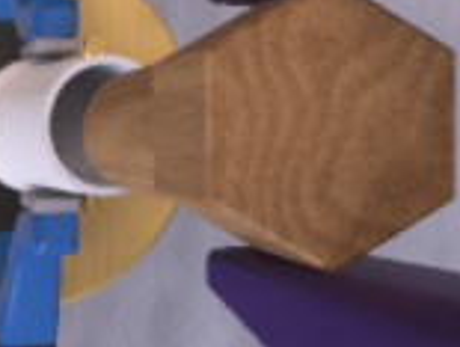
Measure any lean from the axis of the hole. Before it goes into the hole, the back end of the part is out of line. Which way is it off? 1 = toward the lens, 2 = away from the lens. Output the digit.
1
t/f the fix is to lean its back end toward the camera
false
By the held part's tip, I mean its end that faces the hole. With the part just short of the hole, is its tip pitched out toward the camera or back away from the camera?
Back away from the camera
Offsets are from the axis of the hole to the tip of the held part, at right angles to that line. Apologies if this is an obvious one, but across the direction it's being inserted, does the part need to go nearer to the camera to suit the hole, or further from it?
nearer
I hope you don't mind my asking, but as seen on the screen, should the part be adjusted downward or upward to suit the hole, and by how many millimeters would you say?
Upward, 0.8 mm
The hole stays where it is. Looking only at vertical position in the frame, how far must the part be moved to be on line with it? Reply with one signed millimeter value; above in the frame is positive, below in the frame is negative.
+0.8 mm
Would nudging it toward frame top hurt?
No
